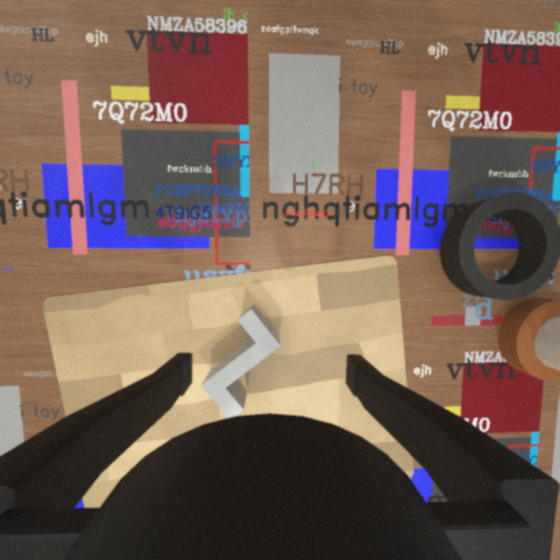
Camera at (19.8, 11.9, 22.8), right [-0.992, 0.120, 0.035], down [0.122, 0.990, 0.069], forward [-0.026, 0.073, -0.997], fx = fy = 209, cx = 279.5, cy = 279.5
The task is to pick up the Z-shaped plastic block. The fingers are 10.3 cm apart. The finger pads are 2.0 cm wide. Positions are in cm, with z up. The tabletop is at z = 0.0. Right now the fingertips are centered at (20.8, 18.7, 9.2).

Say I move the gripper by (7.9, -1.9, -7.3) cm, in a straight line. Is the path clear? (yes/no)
no

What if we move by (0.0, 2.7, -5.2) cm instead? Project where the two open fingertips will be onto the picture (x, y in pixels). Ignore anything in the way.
(218, 368) and (329, 369)

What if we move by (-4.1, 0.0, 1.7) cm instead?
(251, 372) and (422, 373)

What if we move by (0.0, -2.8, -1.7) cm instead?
(195, 319) and (334, 321)

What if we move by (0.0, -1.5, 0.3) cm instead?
(187, 347) and (345, 348)

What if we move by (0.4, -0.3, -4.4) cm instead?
(207, 340) and (324, 341)

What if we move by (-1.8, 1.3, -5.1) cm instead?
(236, 351) and (347, 352)

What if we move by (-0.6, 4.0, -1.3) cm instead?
(215, 410) and (353, 410)
